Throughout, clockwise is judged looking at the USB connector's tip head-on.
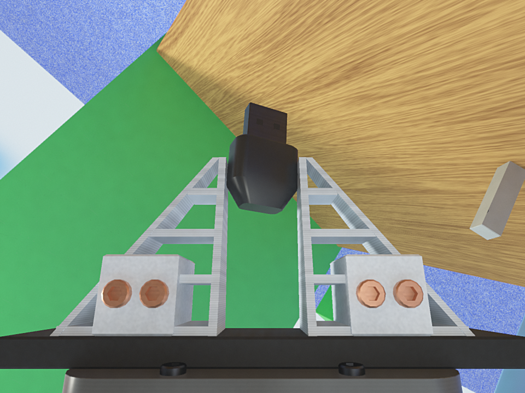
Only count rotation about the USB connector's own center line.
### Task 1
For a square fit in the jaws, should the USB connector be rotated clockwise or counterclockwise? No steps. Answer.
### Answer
clockwise
